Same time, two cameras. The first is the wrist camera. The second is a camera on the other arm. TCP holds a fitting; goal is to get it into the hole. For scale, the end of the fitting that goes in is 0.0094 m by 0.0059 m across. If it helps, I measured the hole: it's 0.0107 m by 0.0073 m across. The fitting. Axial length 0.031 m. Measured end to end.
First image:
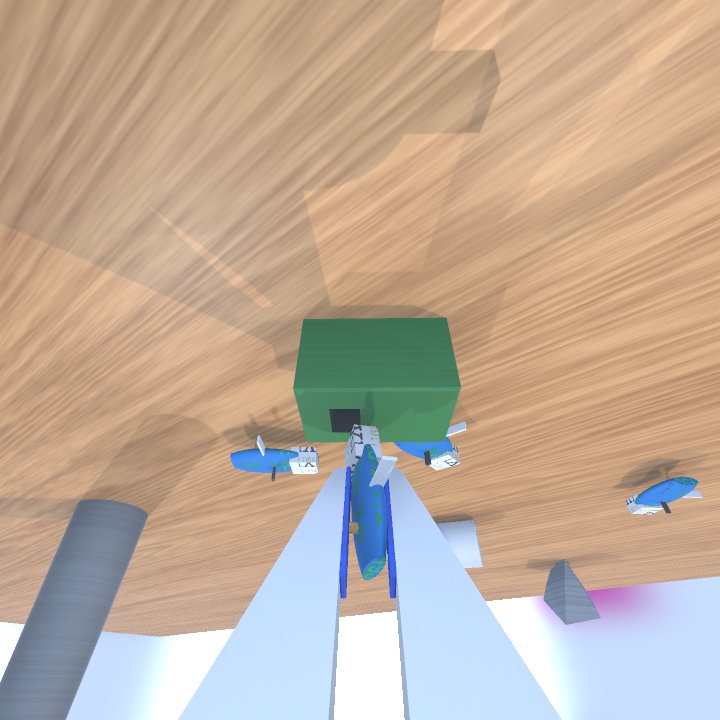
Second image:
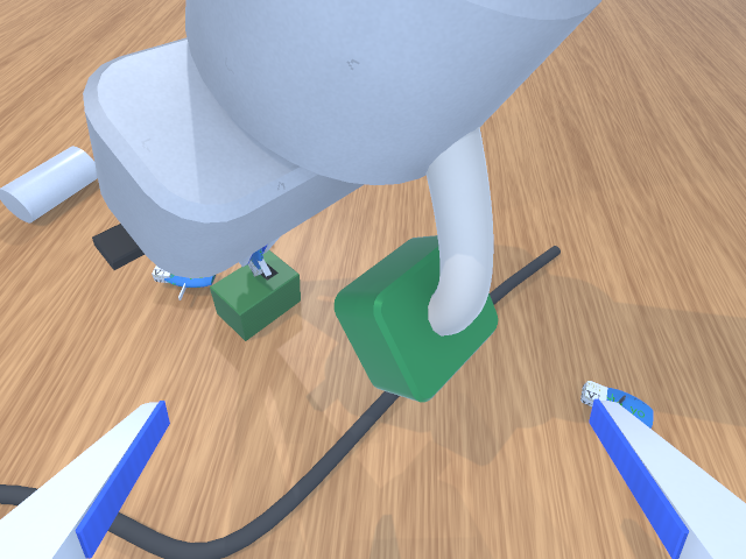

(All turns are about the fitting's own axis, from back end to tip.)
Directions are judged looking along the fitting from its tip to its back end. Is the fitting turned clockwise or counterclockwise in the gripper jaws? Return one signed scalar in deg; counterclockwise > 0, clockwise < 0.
15

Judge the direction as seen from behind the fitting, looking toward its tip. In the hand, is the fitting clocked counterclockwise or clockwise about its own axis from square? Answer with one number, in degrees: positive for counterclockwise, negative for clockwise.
-15

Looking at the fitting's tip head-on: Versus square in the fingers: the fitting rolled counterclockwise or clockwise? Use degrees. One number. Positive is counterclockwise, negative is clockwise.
15
